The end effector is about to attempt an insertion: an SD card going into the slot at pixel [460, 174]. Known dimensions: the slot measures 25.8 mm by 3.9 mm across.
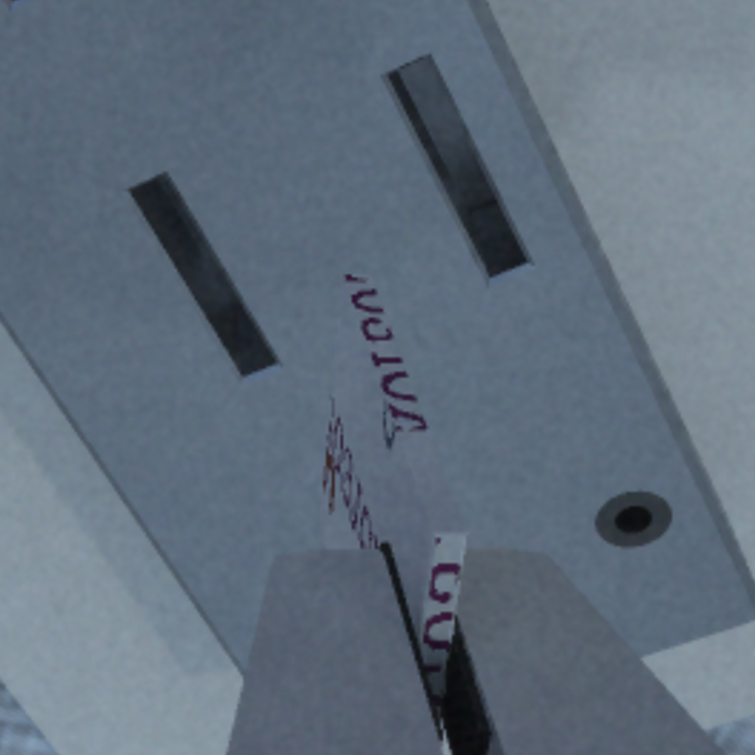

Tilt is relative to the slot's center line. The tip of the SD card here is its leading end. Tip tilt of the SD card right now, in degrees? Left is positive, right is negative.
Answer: +5°

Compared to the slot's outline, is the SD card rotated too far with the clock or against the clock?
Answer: with

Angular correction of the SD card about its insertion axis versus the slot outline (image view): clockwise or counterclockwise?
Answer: counterclockwise

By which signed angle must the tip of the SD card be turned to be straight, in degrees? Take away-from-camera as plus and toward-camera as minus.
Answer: -2°

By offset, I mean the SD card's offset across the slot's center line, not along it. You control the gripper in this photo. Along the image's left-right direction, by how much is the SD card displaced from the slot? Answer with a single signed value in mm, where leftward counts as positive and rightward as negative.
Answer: +14 mm
